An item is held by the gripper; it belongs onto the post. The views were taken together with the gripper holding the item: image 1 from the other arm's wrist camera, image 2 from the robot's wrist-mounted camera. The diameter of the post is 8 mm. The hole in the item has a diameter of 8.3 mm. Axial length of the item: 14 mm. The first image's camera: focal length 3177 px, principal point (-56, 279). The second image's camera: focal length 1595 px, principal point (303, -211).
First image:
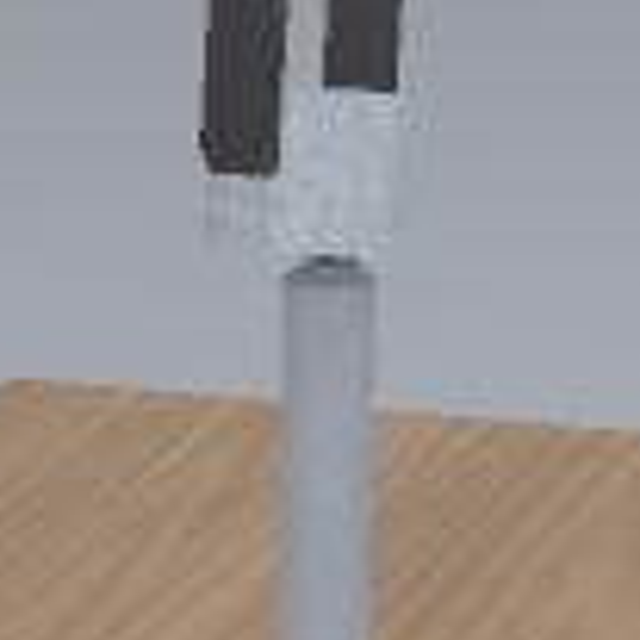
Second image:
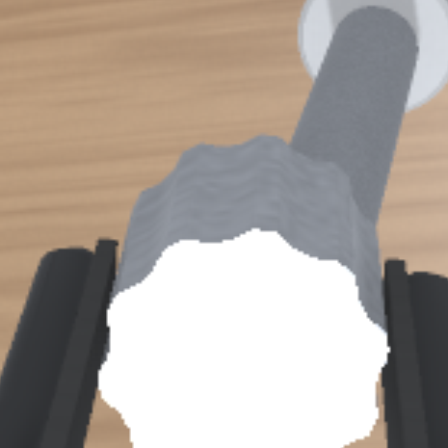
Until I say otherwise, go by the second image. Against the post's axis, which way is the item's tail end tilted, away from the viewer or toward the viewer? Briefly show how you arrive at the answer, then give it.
Leading end at (251, 254)
10 mm back along its center line: (245, 332)
If it were straight, that would be at (220, 334)
The difference has a component of 10.4 px toward the viewer
At about 14.57 px/mm, that's 10.4 / 14.57 = 0.7 mm
Its tail end leans asin(0.7 / 10) = 4° that way, so its leading end points away from the viewer
Answer: Toward

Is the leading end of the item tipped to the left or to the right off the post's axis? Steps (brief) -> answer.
Leading end at (251, 254)
10 mm back along its center line: (245, 332)
If it were straight, that would be at (220, 334)
The difference has a component of 23.5 px to the right
At about 16.51 px/mm, that's 23.5 / 16.51 = 1.4 mm
Its tail end leans asin(1.4 / 10) = 8° that way, so its leading end points to the left
Answer: Left

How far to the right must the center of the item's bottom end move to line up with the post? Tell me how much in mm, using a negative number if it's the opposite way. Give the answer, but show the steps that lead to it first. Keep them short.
Leading end at (251, 254), post at (305, 263)
Gap along the axis ≈ 1.5 mm
Pushed straight on, it lands at (255, 243)
Its miss has a component of 54.1 px to the left
Scale that way ≈ 14.84 px/mm
Offset = 54.1 / 14.84 = 3.6 mm
Answer: 3.6
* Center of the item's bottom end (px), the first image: (301, 250)
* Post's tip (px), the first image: (330, 261)
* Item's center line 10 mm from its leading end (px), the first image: (309, 133)
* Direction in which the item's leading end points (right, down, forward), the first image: [-0.06, 1.00, 0.06]
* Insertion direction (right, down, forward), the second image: [0.16, -0.21, 0.97]
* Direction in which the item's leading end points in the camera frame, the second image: [0.00, -0.19, 0.98]
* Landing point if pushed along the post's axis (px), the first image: (301, 266)

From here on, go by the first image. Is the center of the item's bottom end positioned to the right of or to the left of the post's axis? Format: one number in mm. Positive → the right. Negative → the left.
-2.5
